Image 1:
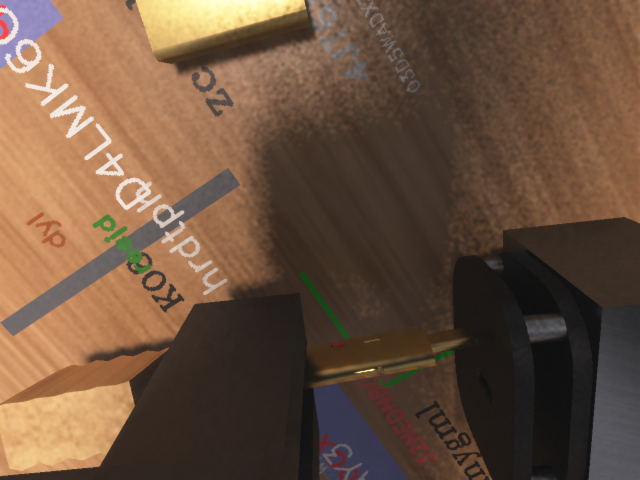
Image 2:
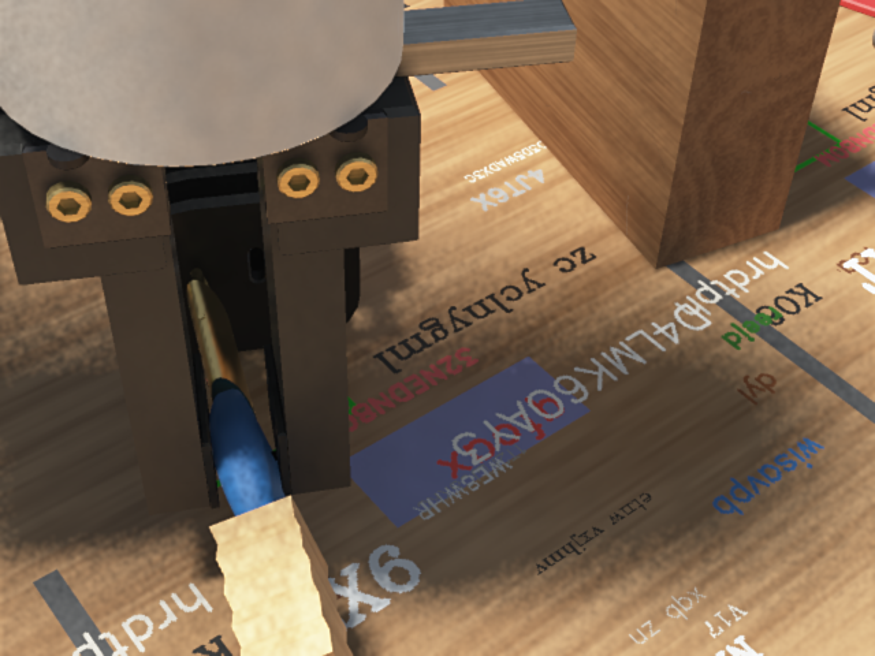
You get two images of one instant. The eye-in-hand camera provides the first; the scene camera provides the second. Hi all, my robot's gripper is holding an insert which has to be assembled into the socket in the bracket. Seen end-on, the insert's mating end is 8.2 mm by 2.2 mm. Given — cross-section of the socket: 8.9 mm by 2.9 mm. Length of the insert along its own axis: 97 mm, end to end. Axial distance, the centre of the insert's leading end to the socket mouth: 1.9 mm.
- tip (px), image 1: [473, 335]
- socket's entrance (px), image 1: [484, 385]
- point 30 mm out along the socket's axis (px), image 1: [343, 398]
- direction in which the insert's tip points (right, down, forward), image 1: [0.98, -0.20, -0.07]
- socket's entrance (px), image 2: [257, 265]
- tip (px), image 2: [201, 281]
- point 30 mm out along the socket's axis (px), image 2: [274, 370]
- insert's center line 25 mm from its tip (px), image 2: [223, 368]
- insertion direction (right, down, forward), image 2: [-0.20, -0.69, 0.70]
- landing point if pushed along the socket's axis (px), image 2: [200, 275]
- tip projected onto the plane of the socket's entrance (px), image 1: [482, 334]
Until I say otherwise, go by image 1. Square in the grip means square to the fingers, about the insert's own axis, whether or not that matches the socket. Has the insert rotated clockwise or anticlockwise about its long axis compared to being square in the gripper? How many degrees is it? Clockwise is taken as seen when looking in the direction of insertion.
14° anticlockwise
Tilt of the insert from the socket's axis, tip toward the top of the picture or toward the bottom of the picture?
up
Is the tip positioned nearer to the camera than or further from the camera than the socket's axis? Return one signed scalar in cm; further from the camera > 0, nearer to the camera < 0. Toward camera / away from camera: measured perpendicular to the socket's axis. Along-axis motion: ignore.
-0.58
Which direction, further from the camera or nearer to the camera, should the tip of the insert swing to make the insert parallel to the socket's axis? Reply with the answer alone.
further
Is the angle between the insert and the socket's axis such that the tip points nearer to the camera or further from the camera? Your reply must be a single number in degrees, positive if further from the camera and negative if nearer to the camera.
-3
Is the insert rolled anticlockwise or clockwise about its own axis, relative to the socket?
anticlockwise
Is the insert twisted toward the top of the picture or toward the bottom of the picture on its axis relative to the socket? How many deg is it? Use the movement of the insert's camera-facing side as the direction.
14° up
